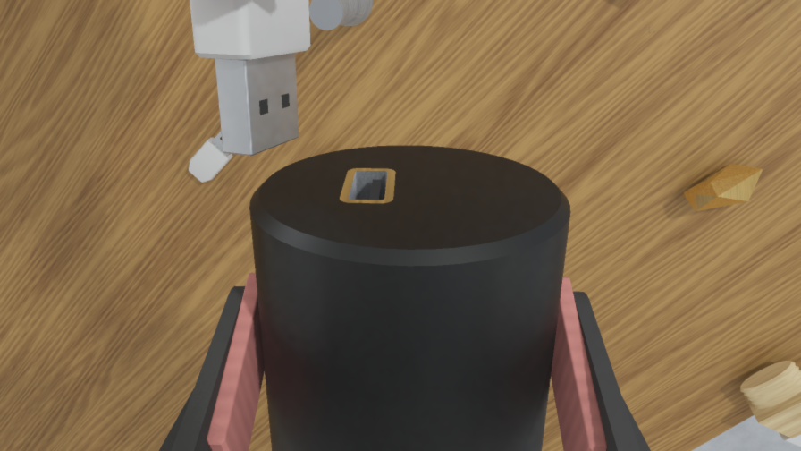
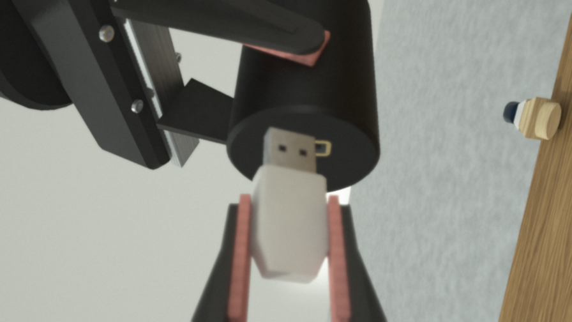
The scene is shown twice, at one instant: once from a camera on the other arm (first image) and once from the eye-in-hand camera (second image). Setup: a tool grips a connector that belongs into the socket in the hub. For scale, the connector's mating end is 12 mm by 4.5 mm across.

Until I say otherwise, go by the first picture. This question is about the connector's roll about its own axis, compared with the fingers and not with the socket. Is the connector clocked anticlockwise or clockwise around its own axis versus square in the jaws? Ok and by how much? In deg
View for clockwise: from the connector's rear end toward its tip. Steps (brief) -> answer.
Across its tip, its midline runs from x=248, y=143 to x=277, y=146
Square in the fingers, that would run from x=246, y=144 to x=279, y=145
So it's rolled about 20° clockwise
Answer: clockwise, 20 degrees
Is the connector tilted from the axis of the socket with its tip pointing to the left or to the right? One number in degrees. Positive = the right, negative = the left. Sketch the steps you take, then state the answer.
Tip at x=263, y=145
10 mm back along its center line: x=257, y=69
If it were straight, that would be at x=257, y=69
The difference has a component of 0.5 px to the right
At about 7.88 px/mm, that's 0.5 / 7.88 = 0.1 mm
Its rear end leans asin(0.1 / 10) = 1° that way, so its tip points to the left
Answer: -1
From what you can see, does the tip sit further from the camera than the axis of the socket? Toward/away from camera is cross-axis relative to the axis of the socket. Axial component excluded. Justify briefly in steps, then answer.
The first picture: tip at x=263, y=145, socket at x=369, y=184
The second picture: tip at x=289, y=136, socket at x=304, y=147
Let g be the gap along the axis, d the offset away from the first picture's camera, and s the offset to the right in the first picture
s ≈ -14.4 mm
In the first picture it looks 5.5 mm out along the axis: 0.94 g + 0.33 d + 0.03 s = 5.5
In the second picture it looks -3.8 mm across the axis (right is positive): 0.99 d + 0.15 s = -3.8
Solving: g = 6.9 mm, d = -1.7 mm
Answer: no
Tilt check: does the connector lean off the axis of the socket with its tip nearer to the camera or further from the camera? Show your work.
If it were straight, the connector would be seen about 74° from end-on
It's seen about 77° from end-on
Its rear end leans 77 - 74 = 3° further from the camera, so its tip points nearer to the camera
Answer: nearer
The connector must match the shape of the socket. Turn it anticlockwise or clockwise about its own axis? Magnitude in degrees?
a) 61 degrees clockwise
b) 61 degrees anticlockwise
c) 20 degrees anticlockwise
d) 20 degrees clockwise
c
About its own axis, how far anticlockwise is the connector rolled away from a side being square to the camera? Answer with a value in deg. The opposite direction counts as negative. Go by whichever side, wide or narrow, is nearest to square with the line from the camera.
-34
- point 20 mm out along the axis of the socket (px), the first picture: x=367, y=41
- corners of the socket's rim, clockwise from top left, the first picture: x=355, y=170, x=387, y=171, x=384, y=200, x=348, y=199
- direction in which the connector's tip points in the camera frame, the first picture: [-0.01, 0.94, 0.35]
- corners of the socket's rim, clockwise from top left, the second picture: x=282, y=141, x=326, y=143, x=325, y=153, x=282, y=151
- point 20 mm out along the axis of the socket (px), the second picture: x=301, y=210
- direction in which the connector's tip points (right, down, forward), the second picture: [0.01, -0.83, 0.56]
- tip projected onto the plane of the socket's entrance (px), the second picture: x=291, y=115
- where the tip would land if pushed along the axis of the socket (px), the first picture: x=266, y=192
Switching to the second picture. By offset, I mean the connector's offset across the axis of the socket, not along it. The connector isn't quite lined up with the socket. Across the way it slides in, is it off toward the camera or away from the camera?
toward
